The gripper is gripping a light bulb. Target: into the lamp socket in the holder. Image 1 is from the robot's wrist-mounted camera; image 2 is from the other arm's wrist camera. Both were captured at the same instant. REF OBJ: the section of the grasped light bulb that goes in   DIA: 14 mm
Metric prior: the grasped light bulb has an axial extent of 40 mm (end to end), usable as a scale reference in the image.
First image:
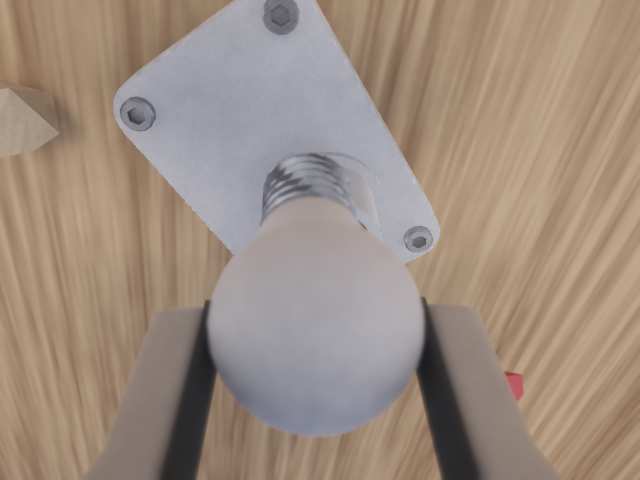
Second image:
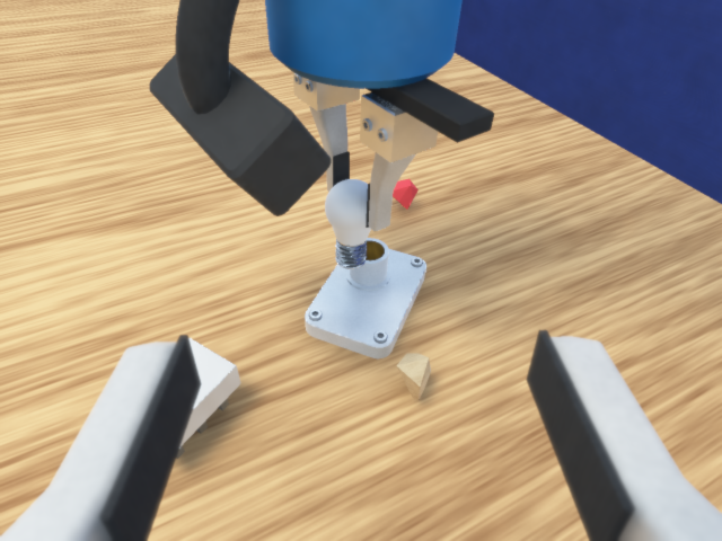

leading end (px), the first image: (306, 189)
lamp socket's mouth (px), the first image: (331, 247)
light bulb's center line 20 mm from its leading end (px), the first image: (312, 270)
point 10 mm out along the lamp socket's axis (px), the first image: (334, 282)
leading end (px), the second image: (350, 260)
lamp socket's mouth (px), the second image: (369, 250)
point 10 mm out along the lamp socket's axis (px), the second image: (370, 234)
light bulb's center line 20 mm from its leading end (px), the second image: (351, 224)
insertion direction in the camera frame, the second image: [-0.03, 0.73, 0.69]
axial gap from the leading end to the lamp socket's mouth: 4.0 mm
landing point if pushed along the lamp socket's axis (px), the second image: (350, 266)
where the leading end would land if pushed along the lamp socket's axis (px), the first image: (306, 177)
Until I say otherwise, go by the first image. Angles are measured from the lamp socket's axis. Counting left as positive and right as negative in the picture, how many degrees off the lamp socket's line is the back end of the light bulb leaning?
-2°
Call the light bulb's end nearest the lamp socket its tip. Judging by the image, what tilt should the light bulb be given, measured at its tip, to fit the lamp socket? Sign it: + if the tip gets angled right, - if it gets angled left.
2°
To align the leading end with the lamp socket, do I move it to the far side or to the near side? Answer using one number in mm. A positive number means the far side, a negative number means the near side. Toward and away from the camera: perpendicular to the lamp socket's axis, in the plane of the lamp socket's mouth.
14.4
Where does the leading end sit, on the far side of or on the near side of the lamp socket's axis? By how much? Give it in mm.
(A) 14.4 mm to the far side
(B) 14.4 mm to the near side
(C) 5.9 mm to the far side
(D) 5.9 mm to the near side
B
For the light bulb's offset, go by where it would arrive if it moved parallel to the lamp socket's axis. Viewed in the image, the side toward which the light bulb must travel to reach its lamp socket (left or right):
Right
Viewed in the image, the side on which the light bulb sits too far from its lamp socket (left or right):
Left
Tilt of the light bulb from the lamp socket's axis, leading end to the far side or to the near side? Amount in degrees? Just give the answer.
2° to the near side
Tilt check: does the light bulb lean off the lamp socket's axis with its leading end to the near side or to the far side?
near side
